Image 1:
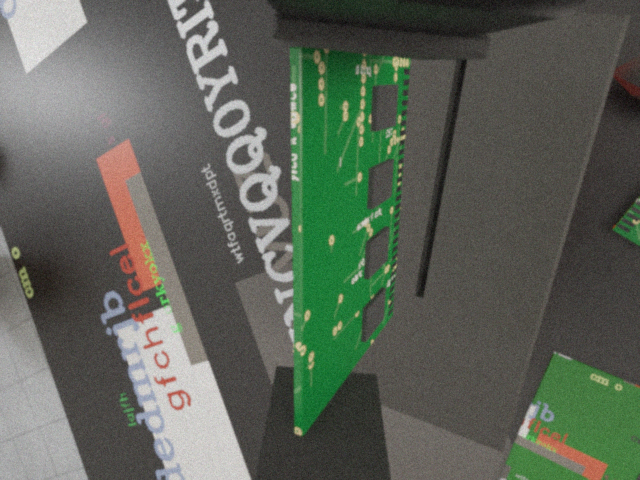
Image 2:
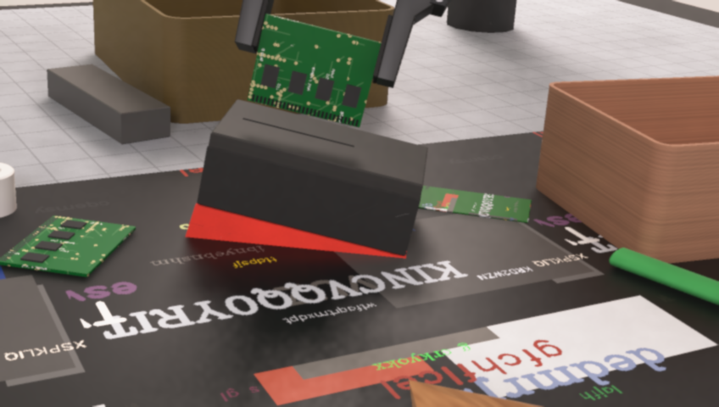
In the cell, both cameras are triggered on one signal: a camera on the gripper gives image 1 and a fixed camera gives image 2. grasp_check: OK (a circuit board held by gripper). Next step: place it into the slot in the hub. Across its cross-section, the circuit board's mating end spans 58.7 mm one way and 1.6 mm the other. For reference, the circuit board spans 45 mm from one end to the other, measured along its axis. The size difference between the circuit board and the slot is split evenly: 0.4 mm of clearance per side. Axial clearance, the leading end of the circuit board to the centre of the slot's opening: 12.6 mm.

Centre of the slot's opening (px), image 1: (438, 187)
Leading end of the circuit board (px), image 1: (397, 197)
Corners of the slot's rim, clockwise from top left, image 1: (456, 56), (468, 57), (423, 298), (414, 295)
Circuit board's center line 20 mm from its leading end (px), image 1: (364, 221)
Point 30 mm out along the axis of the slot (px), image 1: (400, 218)
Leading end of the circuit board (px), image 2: (303, 113)
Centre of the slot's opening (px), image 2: (298, 132)
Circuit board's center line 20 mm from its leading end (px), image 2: (312, 76)
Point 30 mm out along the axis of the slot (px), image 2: (310, 77)
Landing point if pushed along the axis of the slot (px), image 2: (298, 136)
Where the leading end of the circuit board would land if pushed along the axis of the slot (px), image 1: (413, 187)

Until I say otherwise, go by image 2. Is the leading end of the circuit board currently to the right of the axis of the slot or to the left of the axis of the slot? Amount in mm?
1 mm right

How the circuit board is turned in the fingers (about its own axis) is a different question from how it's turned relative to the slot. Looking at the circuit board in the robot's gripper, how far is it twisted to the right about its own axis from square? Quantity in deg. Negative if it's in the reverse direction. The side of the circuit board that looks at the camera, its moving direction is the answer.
4

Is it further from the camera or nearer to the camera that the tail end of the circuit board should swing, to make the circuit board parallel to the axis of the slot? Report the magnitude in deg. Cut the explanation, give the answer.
0 degrees

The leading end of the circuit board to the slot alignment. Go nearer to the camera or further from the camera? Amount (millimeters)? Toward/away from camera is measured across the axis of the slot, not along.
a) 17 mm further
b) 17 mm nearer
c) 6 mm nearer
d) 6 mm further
d

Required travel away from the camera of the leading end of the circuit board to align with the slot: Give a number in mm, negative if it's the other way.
6

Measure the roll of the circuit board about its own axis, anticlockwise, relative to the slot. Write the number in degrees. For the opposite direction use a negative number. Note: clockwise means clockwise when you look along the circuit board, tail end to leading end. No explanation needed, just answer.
4

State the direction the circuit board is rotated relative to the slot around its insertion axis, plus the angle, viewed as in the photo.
counterclockwise, 4°
